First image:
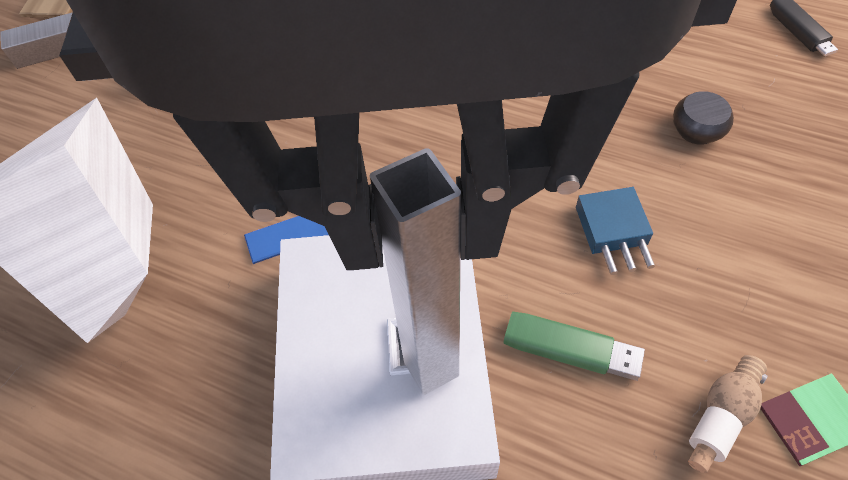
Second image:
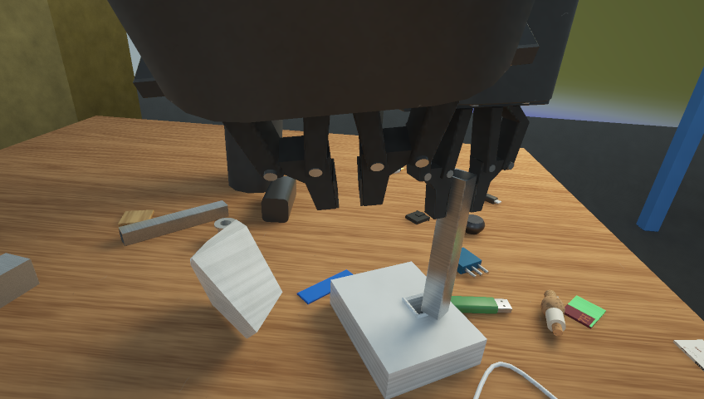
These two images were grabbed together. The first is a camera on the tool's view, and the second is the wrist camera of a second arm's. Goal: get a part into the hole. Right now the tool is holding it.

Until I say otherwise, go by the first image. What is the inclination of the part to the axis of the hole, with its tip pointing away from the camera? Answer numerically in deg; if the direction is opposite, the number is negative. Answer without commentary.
0
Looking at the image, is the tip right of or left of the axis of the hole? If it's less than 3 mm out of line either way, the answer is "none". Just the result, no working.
right
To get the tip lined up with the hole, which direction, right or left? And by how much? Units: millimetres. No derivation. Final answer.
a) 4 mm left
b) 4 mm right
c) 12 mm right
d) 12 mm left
a
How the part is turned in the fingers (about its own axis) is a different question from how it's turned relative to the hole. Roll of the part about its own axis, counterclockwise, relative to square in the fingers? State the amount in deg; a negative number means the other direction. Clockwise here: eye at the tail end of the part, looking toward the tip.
24
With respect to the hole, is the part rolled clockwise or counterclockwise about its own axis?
counterclockwise
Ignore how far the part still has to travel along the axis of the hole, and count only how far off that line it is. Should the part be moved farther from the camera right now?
Yes
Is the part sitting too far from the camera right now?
No
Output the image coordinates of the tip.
[431, 367]
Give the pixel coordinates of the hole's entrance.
[417, 342]
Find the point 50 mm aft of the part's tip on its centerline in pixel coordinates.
[425, 302]
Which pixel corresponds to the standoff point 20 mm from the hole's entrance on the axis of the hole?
[414, 318]
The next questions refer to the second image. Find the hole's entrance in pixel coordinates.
[421, 302]
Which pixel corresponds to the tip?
[434, 310]
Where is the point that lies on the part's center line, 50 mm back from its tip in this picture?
[445, 251]
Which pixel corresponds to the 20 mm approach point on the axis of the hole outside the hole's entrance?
[425, 281]
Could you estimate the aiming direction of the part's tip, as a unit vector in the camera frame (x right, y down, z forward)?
[-0.06, 0.90, 0.44]
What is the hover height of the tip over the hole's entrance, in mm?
0 mm
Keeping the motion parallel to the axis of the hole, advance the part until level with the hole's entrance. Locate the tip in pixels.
[434, 310]
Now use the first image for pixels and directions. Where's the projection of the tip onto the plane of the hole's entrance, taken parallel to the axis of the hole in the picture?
[431, 367]
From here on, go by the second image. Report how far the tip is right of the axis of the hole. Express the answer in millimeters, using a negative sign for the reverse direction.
10
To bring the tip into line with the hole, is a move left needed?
yes
